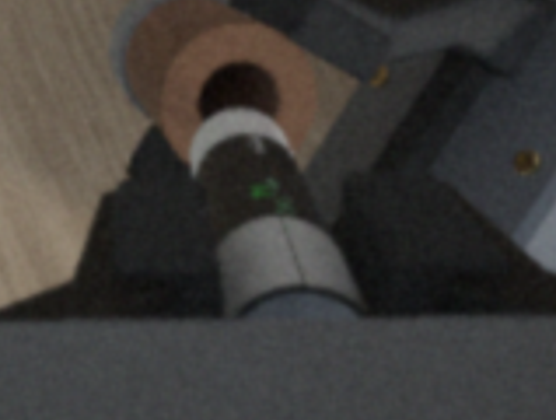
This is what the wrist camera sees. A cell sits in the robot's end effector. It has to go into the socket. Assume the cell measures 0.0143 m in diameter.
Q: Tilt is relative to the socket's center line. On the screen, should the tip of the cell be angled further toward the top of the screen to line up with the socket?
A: No
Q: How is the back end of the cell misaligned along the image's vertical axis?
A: Tilted down
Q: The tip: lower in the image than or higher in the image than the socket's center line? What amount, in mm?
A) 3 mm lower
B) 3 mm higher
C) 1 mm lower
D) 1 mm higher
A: C
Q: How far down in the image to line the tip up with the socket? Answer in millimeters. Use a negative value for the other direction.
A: -1
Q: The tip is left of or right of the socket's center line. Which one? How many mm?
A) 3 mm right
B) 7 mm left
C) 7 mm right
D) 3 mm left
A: B
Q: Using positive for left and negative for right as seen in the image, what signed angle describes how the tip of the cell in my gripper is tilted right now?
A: -11°
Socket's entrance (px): (239,102)
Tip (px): (239,153)
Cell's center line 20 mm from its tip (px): (257,212)
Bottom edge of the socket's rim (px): (237,142)
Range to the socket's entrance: 15.4 cm
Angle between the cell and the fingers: 0°
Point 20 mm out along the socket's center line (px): (279,136)
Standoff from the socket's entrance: 23 mm
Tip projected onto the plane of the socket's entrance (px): (198,111)
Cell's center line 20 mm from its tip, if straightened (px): (287,204)
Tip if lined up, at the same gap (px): (287,143)
